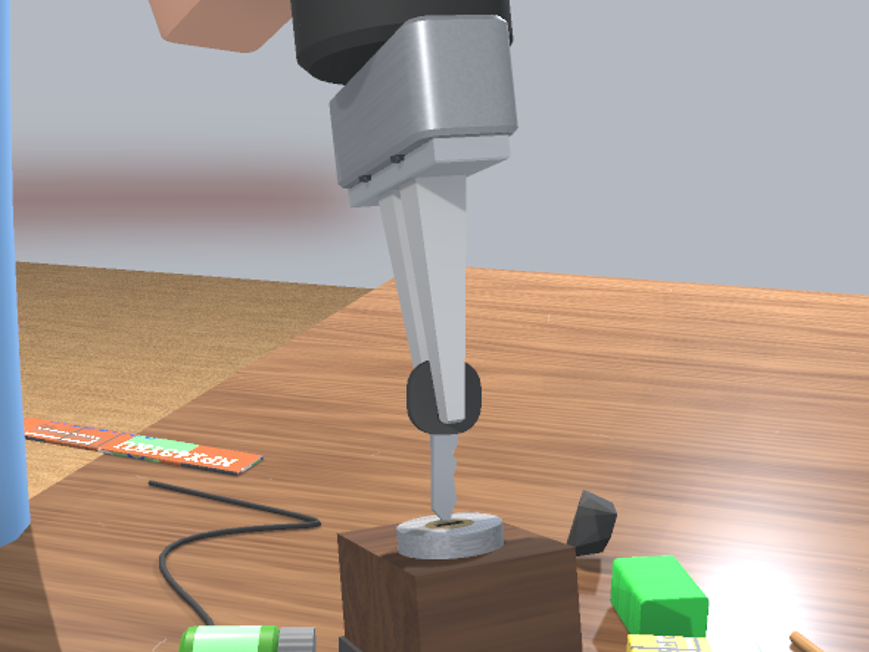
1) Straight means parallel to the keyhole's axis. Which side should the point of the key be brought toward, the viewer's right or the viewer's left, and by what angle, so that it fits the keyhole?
The viewer's right, 4°
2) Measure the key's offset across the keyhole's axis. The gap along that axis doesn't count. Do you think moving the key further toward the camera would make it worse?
No
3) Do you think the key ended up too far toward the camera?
No
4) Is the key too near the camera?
No
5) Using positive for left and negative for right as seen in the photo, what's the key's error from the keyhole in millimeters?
+1.0 mm
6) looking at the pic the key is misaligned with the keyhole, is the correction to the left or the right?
to the right
